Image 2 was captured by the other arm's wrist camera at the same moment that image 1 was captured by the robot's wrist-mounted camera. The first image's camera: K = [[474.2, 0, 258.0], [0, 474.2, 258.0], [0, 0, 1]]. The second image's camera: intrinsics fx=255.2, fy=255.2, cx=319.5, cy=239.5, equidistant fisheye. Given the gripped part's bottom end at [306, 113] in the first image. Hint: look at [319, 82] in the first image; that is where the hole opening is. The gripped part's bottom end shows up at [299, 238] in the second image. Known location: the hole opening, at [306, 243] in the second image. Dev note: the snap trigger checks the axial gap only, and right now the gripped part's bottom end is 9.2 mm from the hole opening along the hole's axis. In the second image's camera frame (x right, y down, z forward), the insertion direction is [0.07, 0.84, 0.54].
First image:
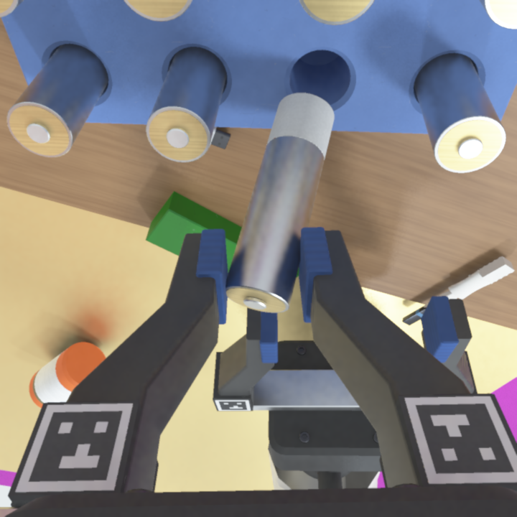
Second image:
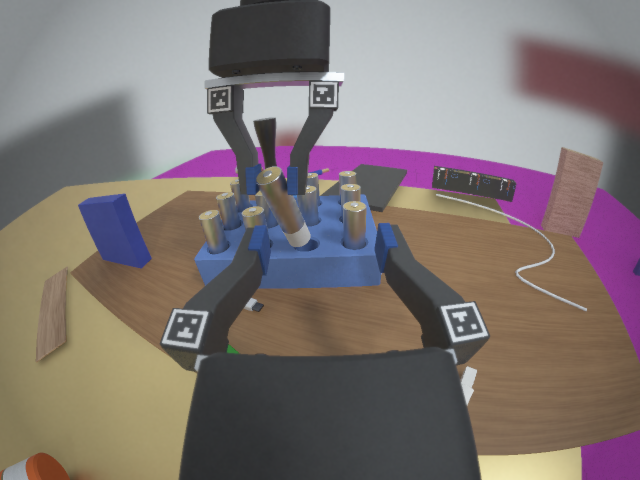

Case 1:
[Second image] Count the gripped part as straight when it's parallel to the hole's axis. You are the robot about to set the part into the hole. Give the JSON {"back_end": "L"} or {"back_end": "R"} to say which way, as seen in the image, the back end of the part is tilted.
{"back_end": "L"}
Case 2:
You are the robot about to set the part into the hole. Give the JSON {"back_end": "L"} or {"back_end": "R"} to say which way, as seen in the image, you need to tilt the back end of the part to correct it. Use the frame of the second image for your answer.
{"back_end": "R"}
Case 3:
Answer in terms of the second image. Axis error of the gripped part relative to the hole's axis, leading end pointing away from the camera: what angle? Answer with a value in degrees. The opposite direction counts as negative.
17
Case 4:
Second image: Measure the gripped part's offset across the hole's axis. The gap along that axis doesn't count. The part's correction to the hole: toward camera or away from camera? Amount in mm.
Away from camera, 5.0 mm.
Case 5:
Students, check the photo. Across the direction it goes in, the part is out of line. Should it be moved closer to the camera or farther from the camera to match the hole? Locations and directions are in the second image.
Farther
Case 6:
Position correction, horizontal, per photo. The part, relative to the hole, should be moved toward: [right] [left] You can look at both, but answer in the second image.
Right
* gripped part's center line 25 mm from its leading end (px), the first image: [288, 177]
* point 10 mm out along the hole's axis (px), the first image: [320, 98]
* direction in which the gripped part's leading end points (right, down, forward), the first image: [0.25, -0.89, 0.38]
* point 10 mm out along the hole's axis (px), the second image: [305, 233]
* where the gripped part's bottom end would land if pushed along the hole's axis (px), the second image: [300, 247]
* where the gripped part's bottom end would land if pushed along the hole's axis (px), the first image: [306, 98]
